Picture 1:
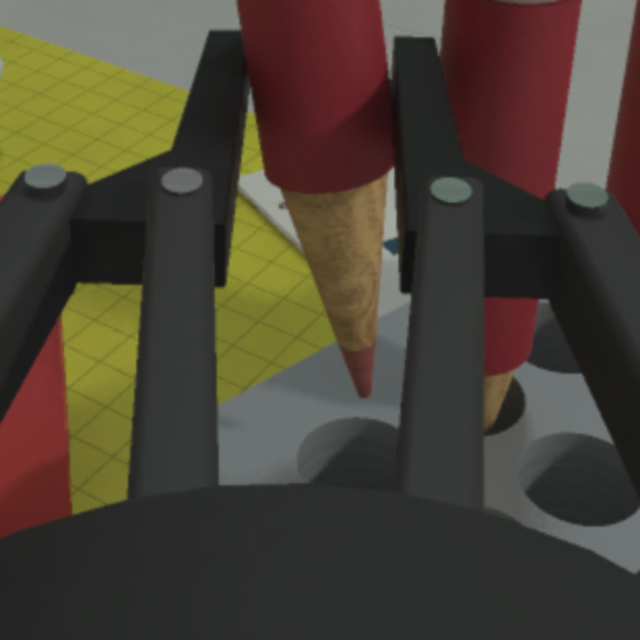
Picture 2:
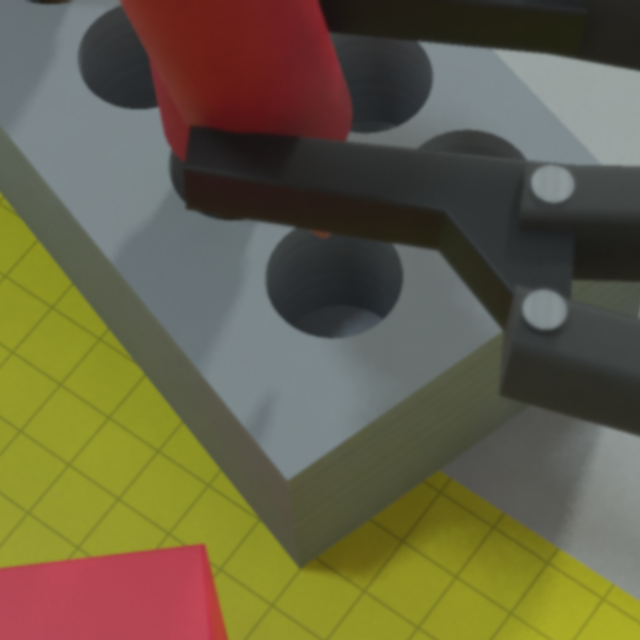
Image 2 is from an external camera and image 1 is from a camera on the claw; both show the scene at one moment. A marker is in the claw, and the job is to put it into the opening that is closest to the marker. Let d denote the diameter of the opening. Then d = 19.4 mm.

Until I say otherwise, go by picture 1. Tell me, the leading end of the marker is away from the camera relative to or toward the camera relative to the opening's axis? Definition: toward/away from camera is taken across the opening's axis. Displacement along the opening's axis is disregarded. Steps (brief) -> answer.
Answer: Picture 1: leading end at (364, 394), opening at (360, 461)
Picture 2: leading end at (324, 232), opening at (334, 276)
Let g be the gap along the axis, d the offset away from picture 1's camera, and s the offset to the right in picture 1
s ≈ 0.0 mm
In picture 1 it looks 9.6 mm out along the axis: 0.72 g + 0.69 d = 9.6
In picture 2 it looks -0.9 mm across the axis (right is positive): -0.98 d + 0.22 s = -0.9
Solving: g = 12.5 mm, d = 0.9 mm
Answer: away
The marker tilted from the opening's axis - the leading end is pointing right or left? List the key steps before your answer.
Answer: Leading end at (364, 394)
50 mm back along its center line: (320, 86)
If it were straight, that would be at (385, 100)
The difference has a component of 66.7 px left
At about 7.54 px/mm, that's 66.7 / 7.54 = 8.8 mm
Its rear end leans asin(8.8 / 50) = 10° that way, so its leading end points right
Answer: right
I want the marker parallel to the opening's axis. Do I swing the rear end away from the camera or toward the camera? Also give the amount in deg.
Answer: toward, 5 degrees
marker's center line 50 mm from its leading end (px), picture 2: (255, 77)
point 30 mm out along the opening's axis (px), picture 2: (326, 163)
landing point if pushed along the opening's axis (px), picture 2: (327, 276)
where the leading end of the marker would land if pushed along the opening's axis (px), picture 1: (360, 457)
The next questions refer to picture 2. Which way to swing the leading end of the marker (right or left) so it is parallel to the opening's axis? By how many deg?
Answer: left, 7 degrees
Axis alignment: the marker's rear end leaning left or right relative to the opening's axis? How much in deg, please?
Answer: left, 7 degrees
